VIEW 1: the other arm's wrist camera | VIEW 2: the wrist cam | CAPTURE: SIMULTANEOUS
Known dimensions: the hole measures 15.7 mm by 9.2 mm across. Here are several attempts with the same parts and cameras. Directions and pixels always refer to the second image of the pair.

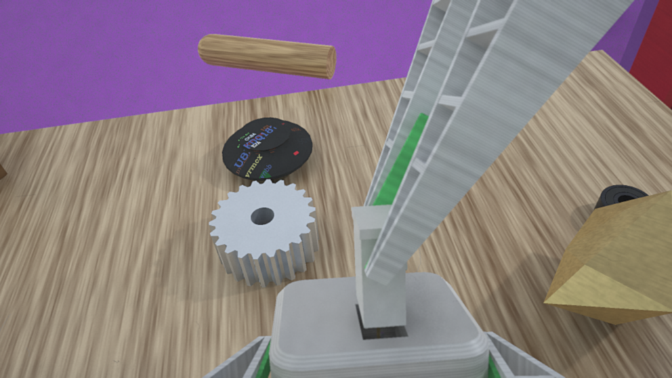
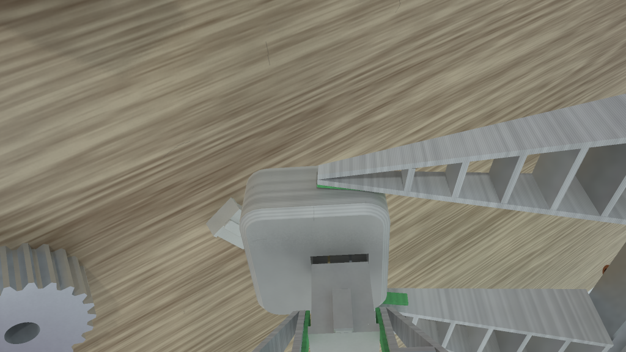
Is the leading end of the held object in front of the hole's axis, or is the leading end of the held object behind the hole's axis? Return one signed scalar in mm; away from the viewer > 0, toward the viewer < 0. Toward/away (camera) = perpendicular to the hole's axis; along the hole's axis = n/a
0.0

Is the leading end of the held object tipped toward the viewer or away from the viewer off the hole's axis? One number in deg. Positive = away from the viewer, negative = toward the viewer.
0.0

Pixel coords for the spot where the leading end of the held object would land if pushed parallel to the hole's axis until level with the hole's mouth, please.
(340, 266)

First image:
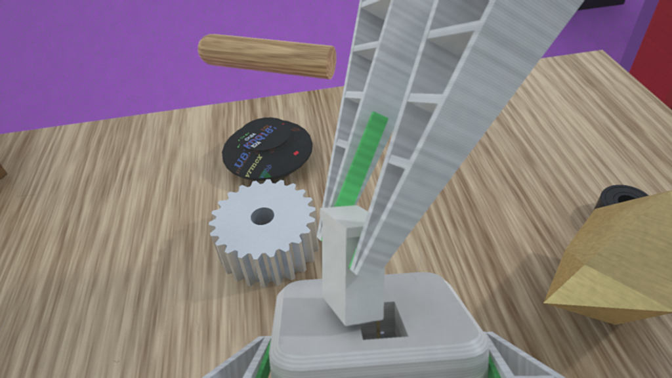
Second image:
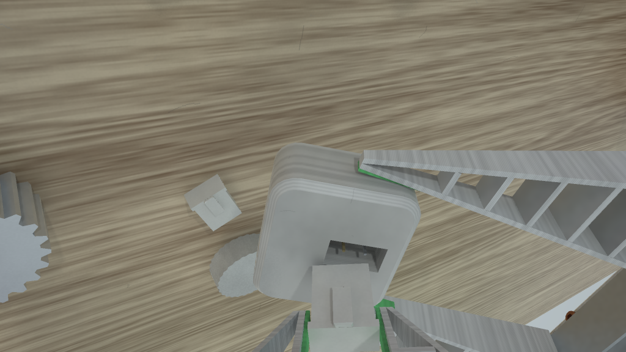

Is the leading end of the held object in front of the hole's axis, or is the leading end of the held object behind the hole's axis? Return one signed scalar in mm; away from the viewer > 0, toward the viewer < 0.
4.9

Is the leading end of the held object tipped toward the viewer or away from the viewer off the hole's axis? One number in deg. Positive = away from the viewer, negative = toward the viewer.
3.3

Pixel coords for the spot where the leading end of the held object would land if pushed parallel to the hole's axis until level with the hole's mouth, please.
(340, 270)

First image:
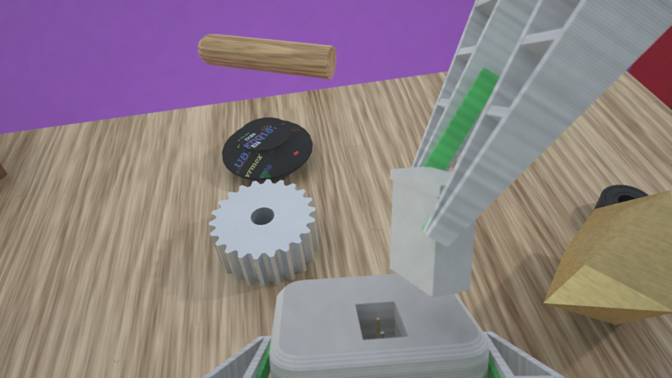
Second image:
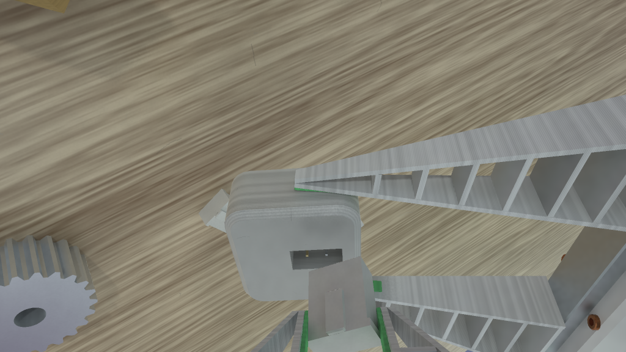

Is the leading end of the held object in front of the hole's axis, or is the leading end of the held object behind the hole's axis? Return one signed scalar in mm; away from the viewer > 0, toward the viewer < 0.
-9.0

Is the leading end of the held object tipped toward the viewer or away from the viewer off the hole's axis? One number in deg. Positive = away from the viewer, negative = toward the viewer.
3.2

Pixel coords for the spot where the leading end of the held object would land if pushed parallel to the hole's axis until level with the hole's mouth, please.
(338, 239)

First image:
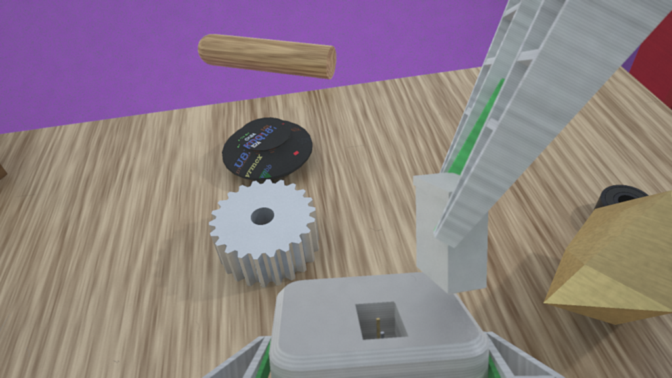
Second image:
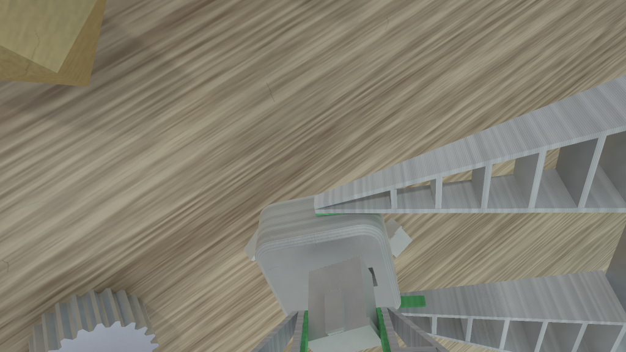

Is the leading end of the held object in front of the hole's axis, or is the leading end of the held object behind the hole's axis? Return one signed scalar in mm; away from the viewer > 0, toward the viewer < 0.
-14.9

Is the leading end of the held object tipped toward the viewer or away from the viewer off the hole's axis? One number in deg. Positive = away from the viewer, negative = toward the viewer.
0.0

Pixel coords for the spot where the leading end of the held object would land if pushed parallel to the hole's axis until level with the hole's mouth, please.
(338, 248)

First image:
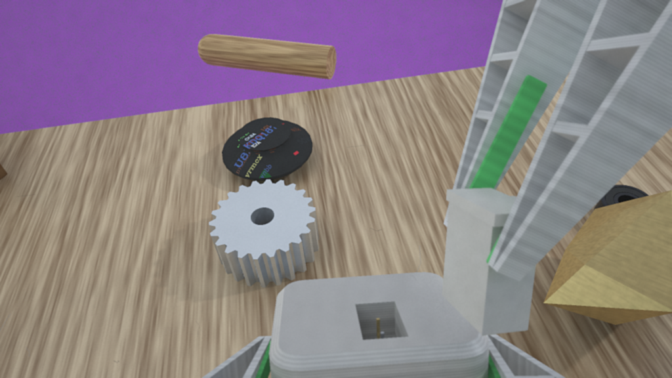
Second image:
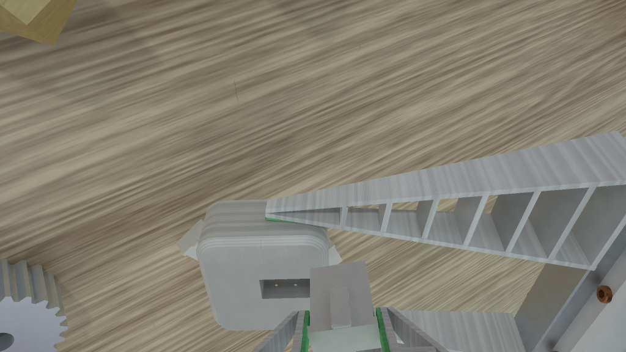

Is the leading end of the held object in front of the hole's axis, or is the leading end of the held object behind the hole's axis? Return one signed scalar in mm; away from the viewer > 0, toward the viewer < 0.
-16.9

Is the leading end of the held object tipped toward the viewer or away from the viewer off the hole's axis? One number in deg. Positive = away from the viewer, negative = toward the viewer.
3.8

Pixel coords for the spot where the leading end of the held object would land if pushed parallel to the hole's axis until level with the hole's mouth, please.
(338, 251)
